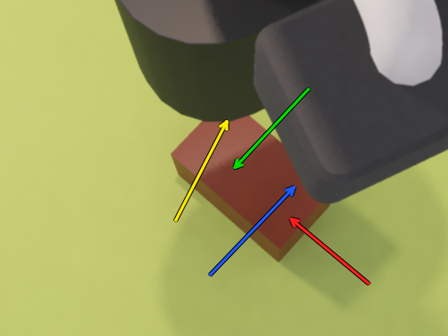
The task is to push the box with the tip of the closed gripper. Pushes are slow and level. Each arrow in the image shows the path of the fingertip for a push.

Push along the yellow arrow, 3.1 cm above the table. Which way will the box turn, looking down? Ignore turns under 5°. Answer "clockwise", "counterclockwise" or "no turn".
clockwise
